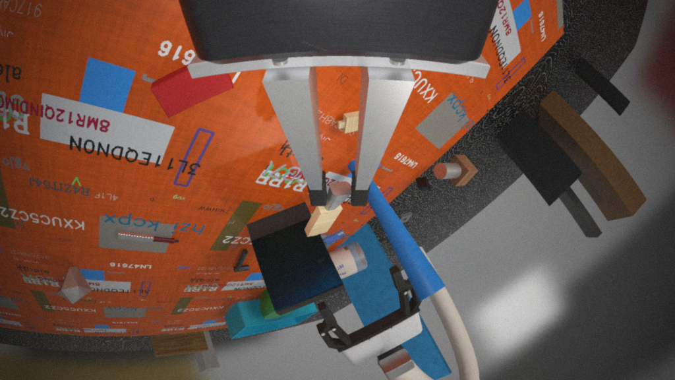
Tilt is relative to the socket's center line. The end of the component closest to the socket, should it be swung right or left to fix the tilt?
It should be swung right.

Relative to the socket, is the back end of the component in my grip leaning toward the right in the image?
Yes

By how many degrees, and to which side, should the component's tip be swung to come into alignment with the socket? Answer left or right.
22 degrees, right

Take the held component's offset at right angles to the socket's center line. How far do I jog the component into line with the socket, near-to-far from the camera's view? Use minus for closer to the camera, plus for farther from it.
-3 mm
